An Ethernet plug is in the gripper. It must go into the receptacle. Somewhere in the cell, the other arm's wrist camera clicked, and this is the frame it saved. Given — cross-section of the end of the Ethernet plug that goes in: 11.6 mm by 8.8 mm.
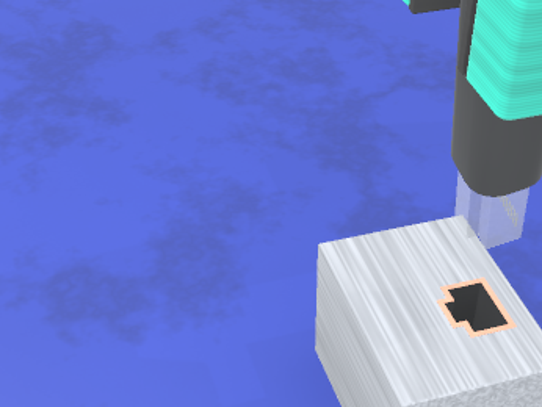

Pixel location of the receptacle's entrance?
(477, 306)

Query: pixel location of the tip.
(489, 219)

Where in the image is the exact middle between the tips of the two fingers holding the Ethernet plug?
(496, 32)

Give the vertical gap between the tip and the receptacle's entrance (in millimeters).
21.8

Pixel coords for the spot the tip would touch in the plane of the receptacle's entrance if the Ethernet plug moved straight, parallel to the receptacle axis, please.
(472, 309)

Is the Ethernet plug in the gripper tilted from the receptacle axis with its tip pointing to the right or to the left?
right

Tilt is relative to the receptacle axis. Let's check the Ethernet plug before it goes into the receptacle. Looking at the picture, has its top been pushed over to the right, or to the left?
Left

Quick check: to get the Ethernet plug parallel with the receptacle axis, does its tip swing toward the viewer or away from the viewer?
toward

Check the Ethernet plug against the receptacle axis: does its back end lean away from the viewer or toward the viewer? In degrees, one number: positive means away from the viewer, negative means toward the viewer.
-14.2

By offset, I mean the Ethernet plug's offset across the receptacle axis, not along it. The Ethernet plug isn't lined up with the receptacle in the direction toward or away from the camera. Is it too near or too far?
Too near

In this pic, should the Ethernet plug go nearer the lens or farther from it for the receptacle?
Farther
